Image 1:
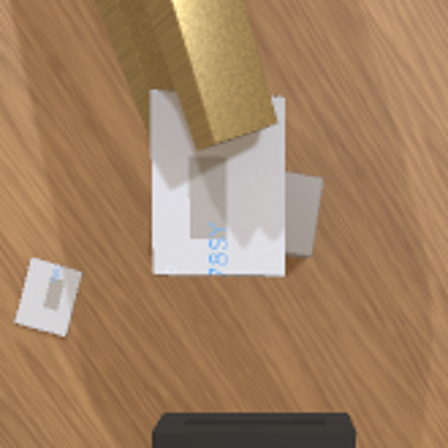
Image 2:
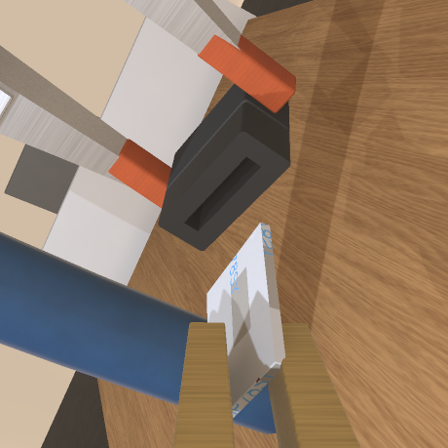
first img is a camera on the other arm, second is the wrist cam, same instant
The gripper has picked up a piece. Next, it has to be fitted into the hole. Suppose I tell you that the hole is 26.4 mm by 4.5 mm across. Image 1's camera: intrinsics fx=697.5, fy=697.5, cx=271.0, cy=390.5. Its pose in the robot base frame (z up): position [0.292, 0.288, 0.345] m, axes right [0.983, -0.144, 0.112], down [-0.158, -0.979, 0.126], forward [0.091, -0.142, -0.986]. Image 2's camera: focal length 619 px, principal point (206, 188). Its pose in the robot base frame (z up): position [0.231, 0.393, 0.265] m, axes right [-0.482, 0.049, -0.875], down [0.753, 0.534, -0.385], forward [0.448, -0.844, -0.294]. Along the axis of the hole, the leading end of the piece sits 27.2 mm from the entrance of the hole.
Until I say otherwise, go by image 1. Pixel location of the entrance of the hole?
(255, 422)

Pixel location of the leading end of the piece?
(219, 275)

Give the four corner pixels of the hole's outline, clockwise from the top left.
(186, 419), (323, 419), (325, 425), (183, 425)

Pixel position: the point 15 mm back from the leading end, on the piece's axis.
(219, 192)

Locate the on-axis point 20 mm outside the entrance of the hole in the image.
(254, 316)

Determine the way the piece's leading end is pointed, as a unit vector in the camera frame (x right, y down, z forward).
[0.00, 1.00, 0.09]

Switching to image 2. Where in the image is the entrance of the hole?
(221, 195)

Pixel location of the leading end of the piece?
(236, 260)

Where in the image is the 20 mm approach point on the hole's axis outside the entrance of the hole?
(214, 250)

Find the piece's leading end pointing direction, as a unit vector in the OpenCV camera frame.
[-0.01, -0.65, 0.76]

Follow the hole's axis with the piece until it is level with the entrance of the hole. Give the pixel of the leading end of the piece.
(242, 183)

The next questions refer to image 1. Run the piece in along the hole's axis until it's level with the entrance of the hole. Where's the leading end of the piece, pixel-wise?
(221, 419)

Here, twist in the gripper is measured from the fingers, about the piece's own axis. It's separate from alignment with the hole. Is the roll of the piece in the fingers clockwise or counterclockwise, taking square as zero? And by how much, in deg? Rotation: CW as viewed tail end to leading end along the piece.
25° clockwise

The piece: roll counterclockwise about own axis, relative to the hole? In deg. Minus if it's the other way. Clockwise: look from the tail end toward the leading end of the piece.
9

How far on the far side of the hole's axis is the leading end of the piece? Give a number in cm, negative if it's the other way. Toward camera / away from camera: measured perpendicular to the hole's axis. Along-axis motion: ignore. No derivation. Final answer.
0.22

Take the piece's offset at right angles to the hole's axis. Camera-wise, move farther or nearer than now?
Nearer

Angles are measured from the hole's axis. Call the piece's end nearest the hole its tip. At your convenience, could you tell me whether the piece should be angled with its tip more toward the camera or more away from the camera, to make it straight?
Away
